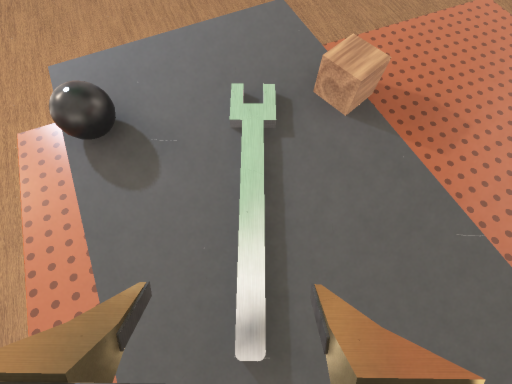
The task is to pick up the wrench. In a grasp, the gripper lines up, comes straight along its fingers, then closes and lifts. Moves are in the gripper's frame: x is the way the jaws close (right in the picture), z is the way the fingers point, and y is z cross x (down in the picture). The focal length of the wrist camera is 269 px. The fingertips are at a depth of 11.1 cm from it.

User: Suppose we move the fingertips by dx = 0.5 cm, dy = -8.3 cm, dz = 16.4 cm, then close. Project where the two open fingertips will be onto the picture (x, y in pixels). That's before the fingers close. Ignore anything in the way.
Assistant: (214, 84) and (289, 85)

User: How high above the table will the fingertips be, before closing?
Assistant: 7.0 cm

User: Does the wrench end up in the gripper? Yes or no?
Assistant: No
